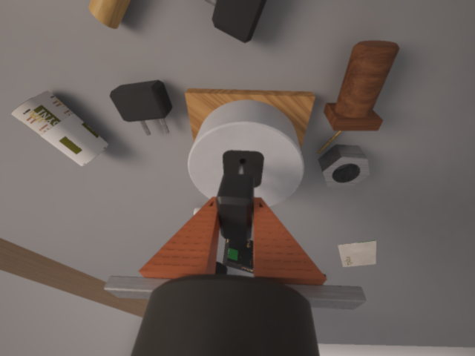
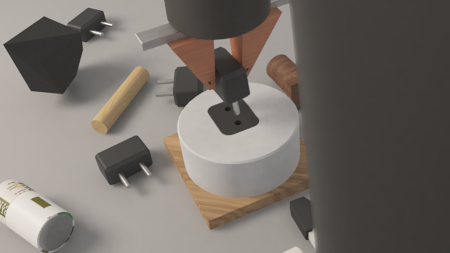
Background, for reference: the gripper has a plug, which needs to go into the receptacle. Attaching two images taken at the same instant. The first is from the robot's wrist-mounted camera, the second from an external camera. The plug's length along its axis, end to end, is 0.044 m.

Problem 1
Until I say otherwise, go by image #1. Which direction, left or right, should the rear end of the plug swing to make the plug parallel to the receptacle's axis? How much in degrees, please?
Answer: right, 3°

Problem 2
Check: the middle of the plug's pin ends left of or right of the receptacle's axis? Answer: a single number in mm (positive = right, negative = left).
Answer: 0

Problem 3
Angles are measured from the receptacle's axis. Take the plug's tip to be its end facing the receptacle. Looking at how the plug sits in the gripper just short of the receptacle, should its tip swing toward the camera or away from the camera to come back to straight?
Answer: Its tip should swing 2° toward the camera.

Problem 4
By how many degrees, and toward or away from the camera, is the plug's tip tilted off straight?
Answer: 2 degrees, away from the camera.

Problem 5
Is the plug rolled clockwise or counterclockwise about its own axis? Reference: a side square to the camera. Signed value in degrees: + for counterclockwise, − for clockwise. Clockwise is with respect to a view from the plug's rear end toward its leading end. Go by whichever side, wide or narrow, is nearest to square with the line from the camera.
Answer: 8
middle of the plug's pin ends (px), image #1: [242, 177]
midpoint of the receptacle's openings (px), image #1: [242, 170]
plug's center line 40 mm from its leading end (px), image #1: [235, 219]
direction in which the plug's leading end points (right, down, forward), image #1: [0.13, -0.65, 0.75]
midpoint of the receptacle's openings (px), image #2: [232, 115]
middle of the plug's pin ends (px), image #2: [231, 107]
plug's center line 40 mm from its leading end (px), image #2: [222, 64]
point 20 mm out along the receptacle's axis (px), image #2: [230, 95]
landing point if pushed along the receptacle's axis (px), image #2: [232, 115]
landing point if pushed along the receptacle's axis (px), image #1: [243, 170]
